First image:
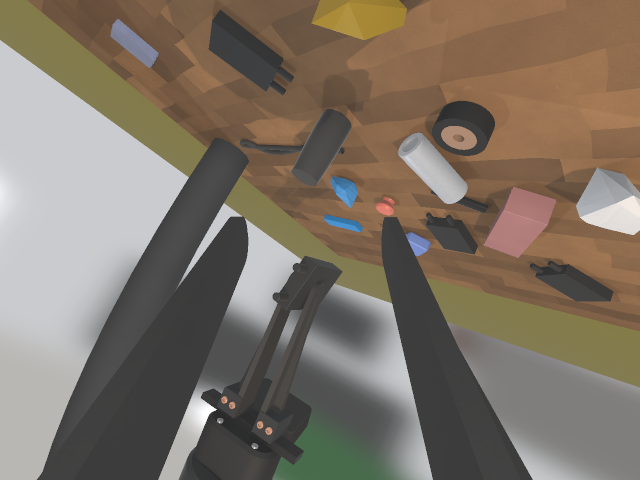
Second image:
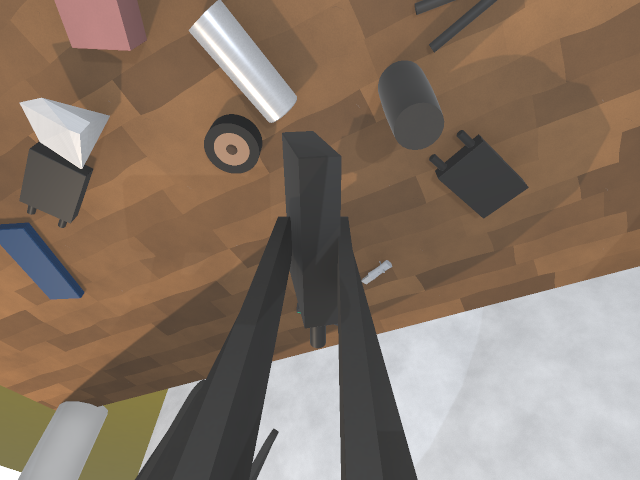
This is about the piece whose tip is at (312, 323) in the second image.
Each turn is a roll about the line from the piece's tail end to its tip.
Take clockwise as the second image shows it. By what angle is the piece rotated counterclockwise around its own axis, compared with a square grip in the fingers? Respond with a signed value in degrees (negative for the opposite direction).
14

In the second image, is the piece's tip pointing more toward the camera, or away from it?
away

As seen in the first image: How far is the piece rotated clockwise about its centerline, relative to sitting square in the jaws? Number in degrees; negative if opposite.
14
